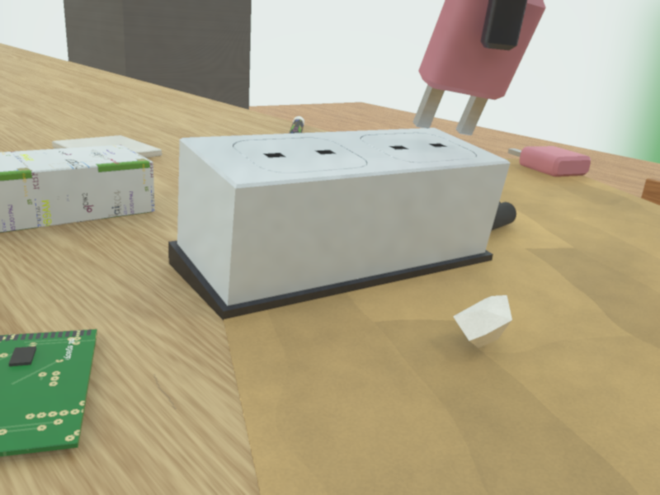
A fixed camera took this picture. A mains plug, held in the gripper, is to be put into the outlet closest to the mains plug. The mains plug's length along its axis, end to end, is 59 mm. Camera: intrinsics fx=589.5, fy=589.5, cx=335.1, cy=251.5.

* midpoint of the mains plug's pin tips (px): [442, 129]
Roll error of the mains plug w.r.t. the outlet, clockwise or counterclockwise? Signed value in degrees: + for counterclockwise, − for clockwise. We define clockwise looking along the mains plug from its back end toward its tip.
-12
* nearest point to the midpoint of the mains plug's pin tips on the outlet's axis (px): [422, 128]
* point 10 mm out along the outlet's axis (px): [423, 123]
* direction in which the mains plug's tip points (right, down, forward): [-0.29, 0.80, 0.53]
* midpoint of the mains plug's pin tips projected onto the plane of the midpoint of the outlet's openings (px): [438, 147]
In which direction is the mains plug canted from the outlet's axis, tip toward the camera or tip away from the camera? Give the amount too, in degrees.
away, 5°
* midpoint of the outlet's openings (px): [418, 146]
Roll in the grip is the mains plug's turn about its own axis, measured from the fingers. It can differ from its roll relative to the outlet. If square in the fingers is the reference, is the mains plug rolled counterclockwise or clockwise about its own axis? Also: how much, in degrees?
counterclockwise, 11°
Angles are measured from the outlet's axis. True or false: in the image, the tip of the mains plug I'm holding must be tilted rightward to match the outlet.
True
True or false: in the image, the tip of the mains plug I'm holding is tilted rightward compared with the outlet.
False
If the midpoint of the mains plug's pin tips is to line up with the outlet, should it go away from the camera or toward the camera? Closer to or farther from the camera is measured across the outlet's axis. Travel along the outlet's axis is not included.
toward
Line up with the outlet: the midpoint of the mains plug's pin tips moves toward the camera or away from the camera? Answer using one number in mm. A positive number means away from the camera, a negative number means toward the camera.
-4
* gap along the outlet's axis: 8 mm
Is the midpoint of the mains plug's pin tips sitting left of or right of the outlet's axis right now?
right
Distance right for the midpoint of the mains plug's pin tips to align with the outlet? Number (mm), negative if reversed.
-8
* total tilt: 11°
